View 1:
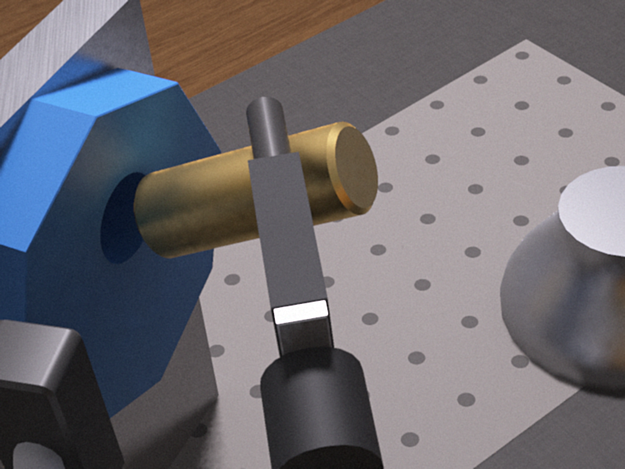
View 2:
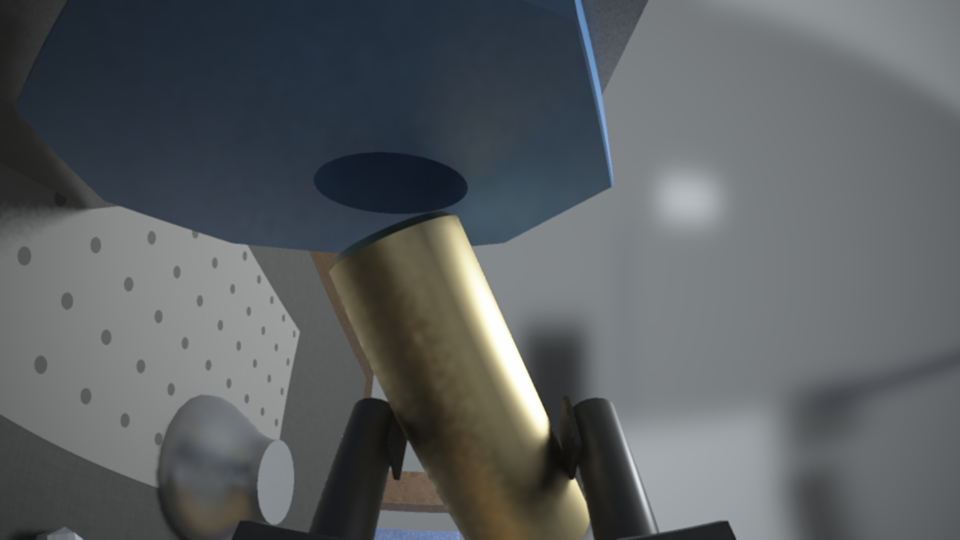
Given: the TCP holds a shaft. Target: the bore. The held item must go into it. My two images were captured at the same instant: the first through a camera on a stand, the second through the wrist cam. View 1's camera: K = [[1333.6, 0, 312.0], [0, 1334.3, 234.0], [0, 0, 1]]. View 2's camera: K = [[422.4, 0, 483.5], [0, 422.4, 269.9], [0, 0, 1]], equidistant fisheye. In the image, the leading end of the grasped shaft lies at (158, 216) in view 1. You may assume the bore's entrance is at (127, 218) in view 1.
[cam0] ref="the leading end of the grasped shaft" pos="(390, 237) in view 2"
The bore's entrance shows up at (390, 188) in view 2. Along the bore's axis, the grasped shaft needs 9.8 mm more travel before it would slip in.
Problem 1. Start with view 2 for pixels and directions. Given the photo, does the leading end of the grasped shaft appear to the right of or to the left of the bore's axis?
Right

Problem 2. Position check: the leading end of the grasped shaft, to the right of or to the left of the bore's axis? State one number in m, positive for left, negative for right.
-0.0007

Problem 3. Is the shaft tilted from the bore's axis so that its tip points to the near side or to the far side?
Near side

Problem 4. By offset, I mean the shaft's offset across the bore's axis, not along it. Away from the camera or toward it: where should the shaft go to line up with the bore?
Toward it

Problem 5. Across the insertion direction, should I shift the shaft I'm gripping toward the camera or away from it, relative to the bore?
I should shift it toward the camera.

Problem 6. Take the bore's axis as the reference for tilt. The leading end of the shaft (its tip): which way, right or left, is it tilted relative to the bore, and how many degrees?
Left, 26°

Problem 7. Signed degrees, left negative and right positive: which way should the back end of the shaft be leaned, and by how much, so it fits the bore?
-26°
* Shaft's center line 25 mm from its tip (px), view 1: (214, 202)
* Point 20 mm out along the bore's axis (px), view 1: (175, 232)
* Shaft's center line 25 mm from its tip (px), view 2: (435, 339)
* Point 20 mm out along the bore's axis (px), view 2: (384, 277)
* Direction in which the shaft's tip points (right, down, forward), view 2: [-0.41, -0.91, 0.00]
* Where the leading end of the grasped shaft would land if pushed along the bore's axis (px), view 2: (393, 197)
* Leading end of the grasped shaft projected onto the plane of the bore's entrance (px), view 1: (135, 209)

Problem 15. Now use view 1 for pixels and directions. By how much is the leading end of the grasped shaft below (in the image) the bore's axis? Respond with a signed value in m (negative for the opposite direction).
-0.0038

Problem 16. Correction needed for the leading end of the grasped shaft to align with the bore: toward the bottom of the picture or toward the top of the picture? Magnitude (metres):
0.0038 m down
